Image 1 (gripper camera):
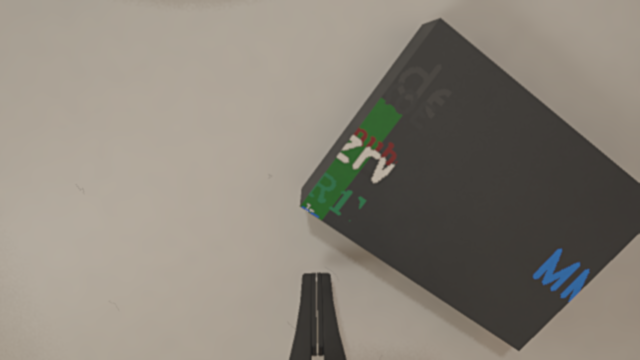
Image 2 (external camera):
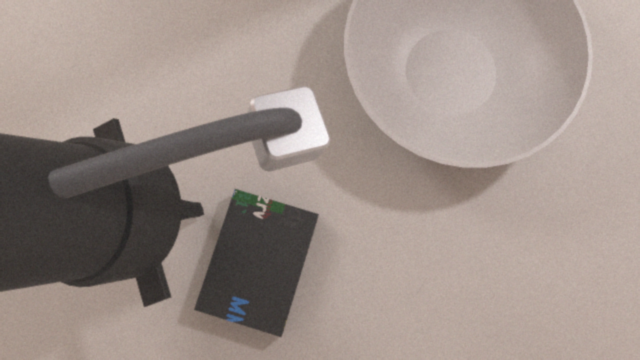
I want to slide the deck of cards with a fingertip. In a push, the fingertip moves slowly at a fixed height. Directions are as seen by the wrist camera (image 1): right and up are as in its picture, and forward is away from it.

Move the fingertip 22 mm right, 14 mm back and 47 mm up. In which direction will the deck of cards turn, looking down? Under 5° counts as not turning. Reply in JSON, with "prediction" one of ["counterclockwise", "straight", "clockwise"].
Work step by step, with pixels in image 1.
The push goes from [316, 277] to [383, 142].
In image 1, it goes mostly up.
The center of mass is at [473, 196].
The push's line passes left of the center of mass.
Pushing up, left of the center of mass, turns it clockwise.
Answer: {"prediction": "clockwise"}
